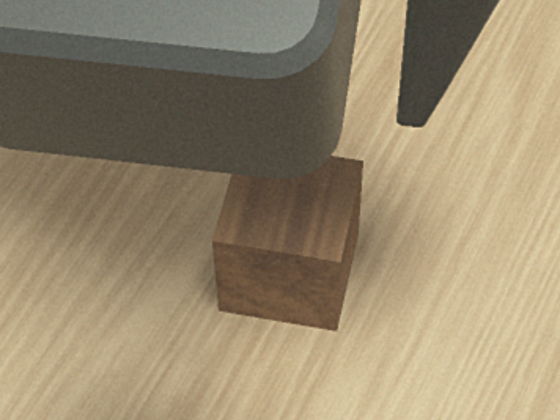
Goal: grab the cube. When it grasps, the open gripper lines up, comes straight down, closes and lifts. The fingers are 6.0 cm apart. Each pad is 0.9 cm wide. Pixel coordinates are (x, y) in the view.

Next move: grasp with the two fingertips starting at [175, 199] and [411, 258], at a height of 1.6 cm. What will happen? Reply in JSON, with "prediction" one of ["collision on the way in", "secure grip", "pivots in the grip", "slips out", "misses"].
{"prediction": "secure grip"}
